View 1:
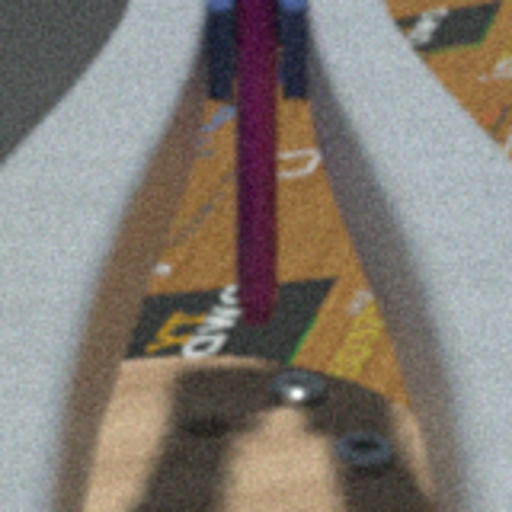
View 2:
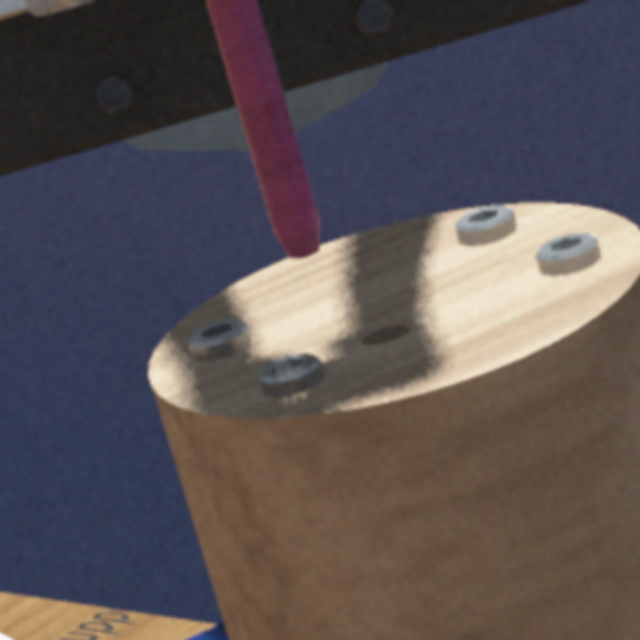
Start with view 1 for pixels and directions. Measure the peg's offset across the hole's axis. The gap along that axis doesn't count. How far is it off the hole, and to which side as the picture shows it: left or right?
5.4 mm to the right

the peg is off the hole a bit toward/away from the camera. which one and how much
away, 1.7 mm
